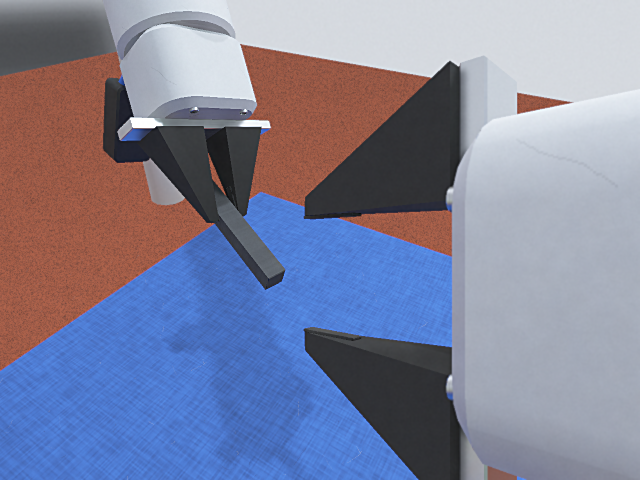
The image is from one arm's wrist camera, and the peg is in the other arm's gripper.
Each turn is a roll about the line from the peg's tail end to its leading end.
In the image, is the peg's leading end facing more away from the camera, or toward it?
Toward
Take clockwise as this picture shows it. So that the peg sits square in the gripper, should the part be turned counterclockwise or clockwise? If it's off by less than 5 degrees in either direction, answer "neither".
Clockwise
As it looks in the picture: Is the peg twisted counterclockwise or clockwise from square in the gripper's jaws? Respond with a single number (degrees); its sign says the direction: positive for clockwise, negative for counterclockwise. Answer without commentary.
-15
